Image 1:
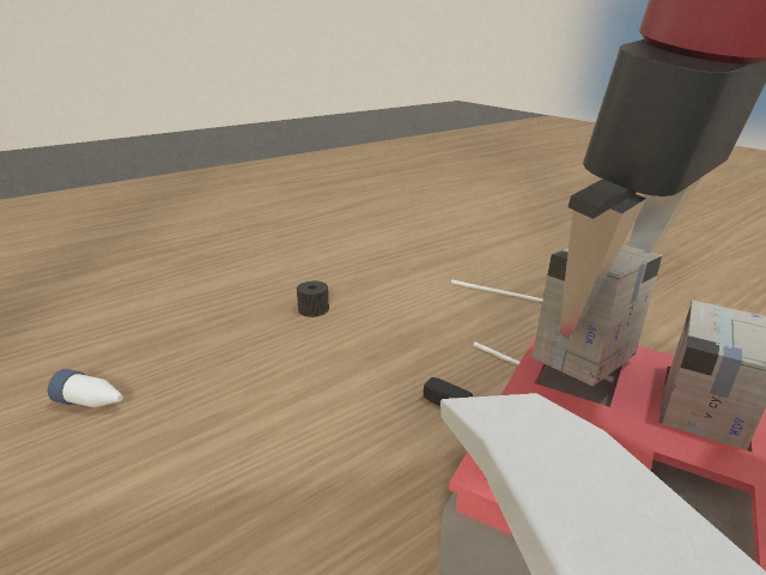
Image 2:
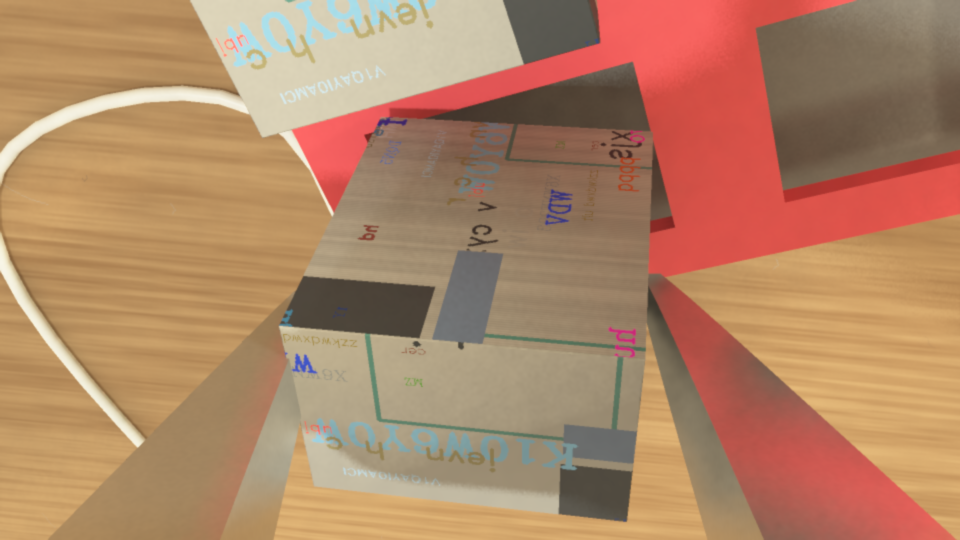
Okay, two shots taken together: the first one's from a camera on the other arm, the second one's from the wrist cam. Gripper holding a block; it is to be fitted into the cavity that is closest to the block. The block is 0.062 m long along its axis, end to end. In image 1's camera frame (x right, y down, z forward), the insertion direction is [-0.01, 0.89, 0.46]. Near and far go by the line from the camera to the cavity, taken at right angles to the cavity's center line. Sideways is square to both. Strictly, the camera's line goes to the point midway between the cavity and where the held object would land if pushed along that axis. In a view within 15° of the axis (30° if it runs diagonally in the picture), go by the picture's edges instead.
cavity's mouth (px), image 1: (581, 368)
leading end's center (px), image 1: (584, 356)
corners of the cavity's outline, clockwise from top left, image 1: (558, 336), (625, 354), (610, 407), (533, 383)
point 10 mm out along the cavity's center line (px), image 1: (584, 353)
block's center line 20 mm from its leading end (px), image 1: (591, 325)
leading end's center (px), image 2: (514, 202)
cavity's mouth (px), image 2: (522, 182)
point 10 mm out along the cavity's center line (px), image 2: (521, 208)
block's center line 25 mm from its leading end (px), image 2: (497, 278)
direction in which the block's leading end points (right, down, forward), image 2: [0.16, -0.62, 0.77]
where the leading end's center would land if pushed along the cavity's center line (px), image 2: (516, 184)
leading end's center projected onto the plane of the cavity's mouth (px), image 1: (582, 366)
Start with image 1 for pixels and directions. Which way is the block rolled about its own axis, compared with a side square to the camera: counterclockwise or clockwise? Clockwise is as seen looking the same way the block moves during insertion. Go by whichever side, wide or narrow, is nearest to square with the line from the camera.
clockwise
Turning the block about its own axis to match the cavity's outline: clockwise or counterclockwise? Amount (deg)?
17.1 degrees counterclockwise
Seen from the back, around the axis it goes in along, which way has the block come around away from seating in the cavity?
Clockwise
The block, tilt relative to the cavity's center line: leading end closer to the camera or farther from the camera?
closer
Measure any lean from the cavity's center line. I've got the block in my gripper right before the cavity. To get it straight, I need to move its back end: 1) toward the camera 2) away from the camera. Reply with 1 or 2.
1
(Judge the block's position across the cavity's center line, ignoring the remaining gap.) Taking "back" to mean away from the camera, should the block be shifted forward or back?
forward
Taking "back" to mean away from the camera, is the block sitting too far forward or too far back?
too far back
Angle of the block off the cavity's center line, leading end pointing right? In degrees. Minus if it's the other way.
-0.5
